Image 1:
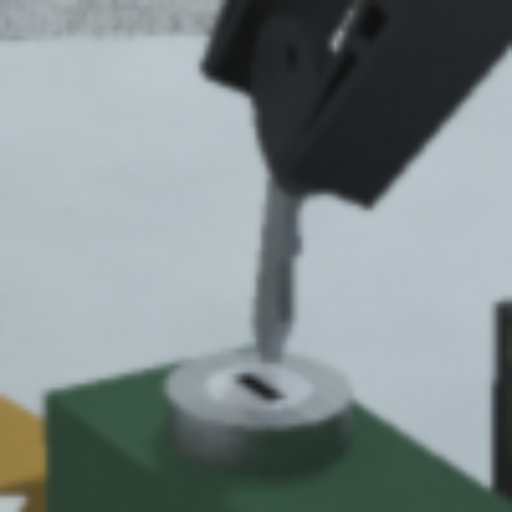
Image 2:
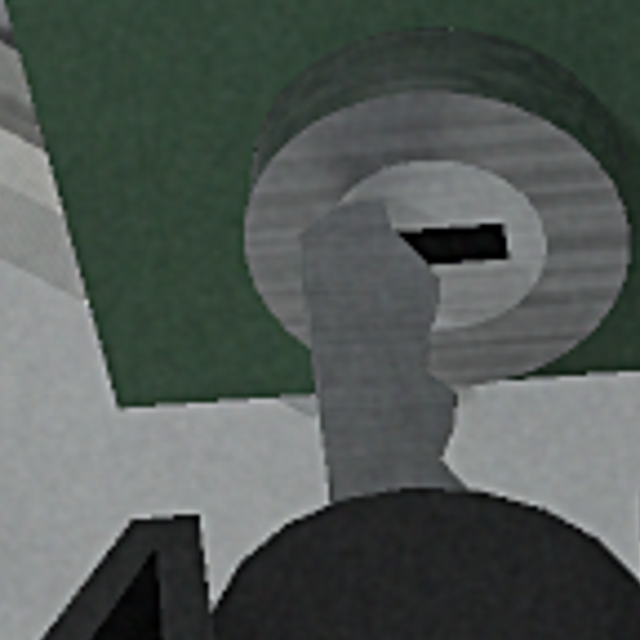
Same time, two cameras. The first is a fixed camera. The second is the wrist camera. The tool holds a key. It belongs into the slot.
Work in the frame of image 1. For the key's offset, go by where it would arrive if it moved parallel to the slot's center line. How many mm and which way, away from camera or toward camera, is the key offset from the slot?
6.0 mm away from the camera.

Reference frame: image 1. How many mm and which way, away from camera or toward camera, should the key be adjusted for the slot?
6.0 mm toward the camera.

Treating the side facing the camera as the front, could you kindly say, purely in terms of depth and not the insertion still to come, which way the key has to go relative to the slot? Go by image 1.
Toward the front

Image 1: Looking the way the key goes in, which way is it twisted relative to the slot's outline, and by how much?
Clockwise, 10°

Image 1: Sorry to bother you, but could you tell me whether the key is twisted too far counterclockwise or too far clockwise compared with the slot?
Clockwise

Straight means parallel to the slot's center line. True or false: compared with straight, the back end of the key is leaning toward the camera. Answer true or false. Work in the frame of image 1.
true

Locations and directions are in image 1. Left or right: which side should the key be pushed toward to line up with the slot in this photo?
left

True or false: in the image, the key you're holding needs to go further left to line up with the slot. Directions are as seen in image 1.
True

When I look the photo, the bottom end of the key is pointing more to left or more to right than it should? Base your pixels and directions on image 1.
left
